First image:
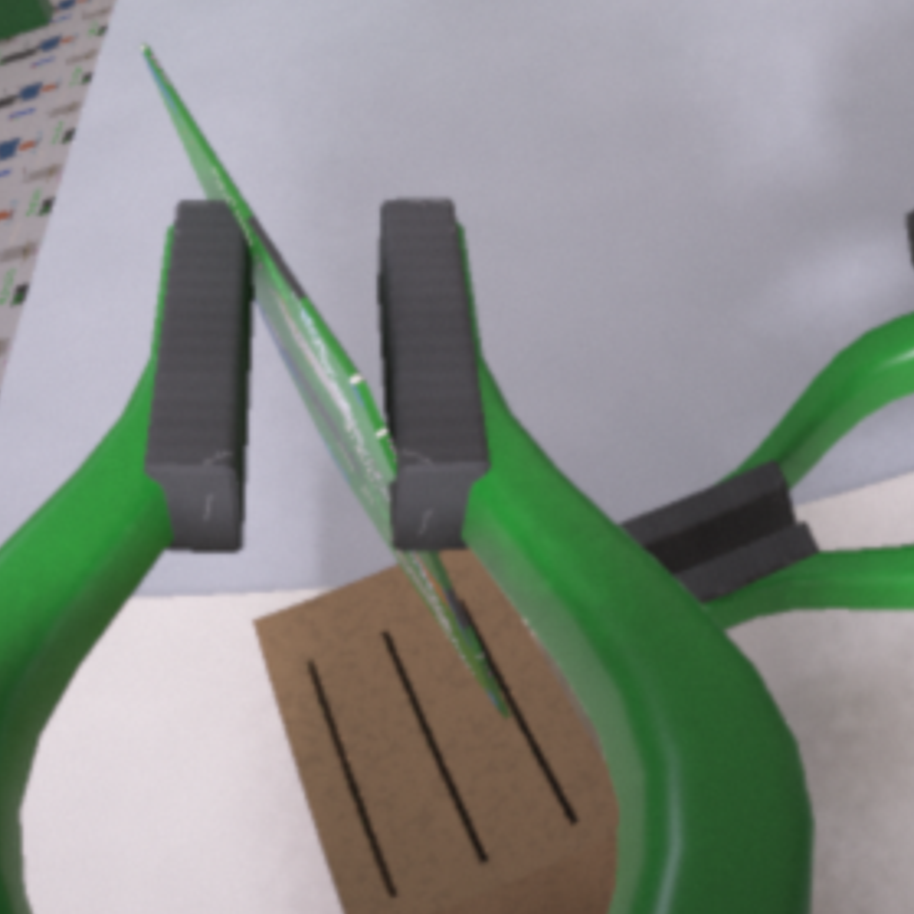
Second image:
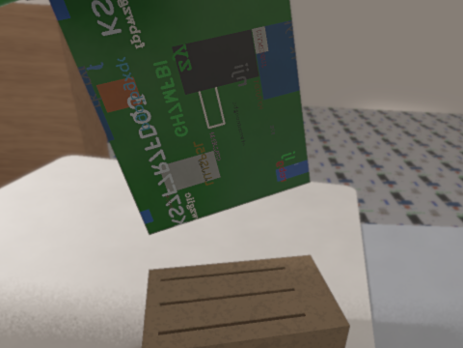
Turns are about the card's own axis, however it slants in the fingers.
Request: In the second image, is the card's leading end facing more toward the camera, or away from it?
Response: away
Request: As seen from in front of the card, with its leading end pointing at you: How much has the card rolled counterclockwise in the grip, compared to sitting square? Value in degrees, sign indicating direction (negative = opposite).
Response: -25
